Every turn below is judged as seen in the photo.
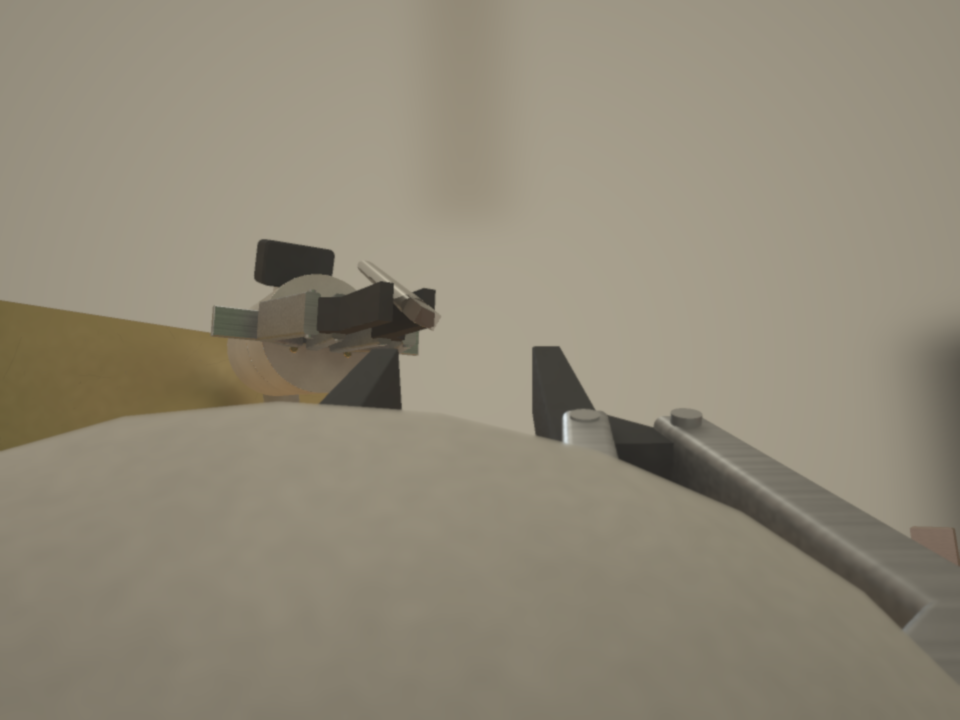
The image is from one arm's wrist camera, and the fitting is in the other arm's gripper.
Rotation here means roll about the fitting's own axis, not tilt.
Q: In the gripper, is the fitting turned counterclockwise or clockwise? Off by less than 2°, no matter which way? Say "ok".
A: clockwise
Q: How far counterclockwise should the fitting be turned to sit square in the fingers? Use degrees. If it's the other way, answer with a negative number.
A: 16.5
